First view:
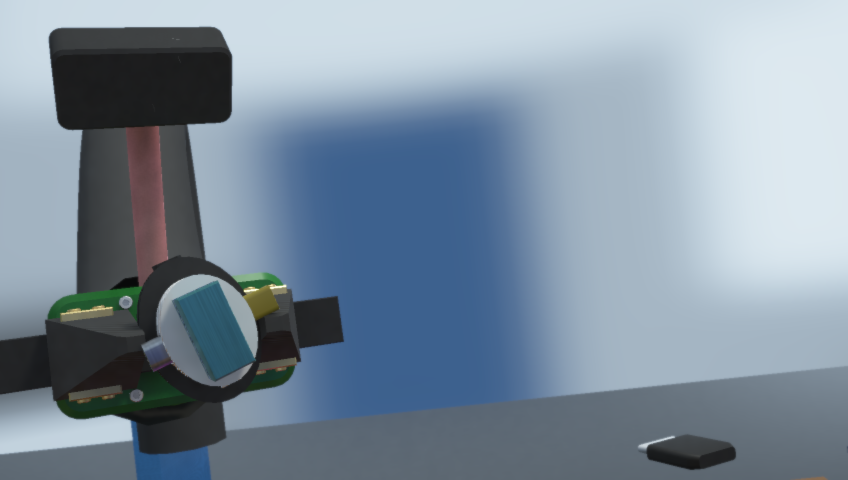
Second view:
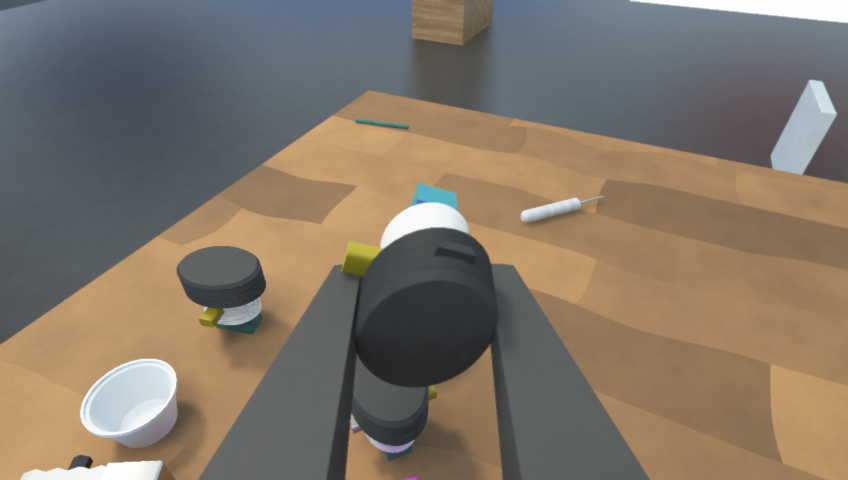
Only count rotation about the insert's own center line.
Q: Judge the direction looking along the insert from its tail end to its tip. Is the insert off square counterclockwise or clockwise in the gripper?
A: Clockwise
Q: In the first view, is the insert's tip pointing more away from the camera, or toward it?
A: Toward
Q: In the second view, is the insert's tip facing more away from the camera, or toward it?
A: Away
